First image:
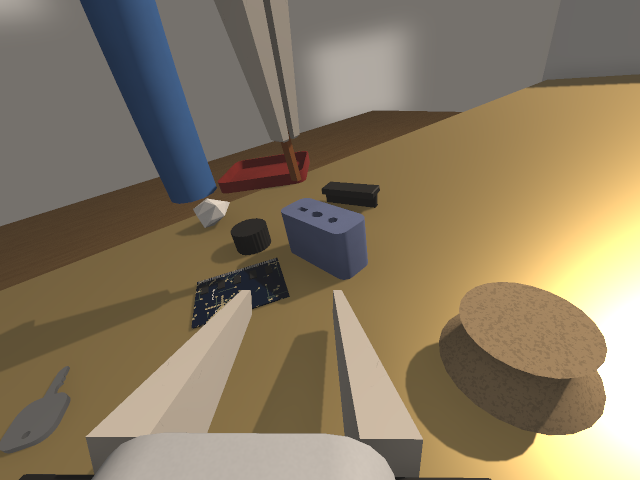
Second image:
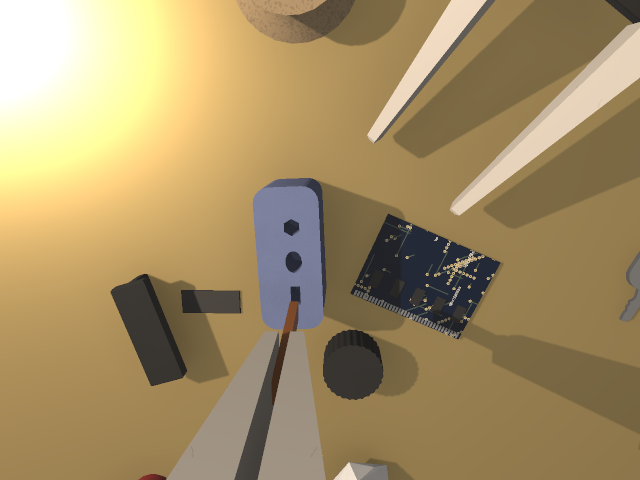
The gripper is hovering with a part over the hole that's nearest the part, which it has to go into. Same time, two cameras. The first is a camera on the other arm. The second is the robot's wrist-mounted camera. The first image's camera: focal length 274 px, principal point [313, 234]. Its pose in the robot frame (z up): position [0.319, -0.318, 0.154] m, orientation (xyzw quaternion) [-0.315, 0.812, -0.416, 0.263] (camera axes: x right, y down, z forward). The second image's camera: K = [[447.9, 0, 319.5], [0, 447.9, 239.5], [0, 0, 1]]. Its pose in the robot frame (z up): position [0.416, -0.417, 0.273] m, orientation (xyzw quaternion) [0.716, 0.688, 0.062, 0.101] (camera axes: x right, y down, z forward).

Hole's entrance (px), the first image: [302, 209]
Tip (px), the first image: [296, 180]
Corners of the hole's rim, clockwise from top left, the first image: [296, 209], [301, 206], [308, 209], [304, 211]
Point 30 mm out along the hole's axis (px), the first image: [295, 177]
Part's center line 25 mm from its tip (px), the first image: [287, 149]
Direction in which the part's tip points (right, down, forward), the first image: [0.24, 0.87, 0.43]
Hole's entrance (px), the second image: [295, 295]
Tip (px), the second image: [294, 310]
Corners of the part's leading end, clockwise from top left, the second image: [289, 301], [298, 301], [298, 318], [290, 318]
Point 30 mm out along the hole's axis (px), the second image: [289, 317]
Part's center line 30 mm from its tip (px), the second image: [286, 346]
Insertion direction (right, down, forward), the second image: [0.05, -0.23, 0.97]
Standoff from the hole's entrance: 28.9 mm
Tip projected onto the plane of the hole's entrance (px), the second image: [300, 289]
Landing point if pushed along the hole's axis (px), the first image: [303, 211]

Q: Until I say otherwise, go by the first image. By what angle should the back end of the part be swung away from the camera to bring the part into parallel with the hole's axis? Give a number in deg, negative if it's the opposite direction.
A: -5

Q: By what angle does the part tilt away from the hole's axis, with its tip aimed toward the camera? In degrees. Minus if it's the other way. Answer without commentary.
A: 5

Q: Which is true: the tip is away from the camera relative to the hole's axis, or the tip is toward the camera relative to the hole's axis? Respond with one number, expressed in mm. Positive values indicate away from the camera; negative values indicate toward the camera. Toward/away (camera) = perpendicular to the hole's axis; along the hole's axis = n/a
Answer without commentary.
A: -4.3

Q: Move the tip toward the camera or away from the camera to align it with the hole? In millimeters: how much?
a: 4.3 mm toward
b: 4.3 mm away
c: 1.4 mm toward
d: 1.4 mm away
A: b
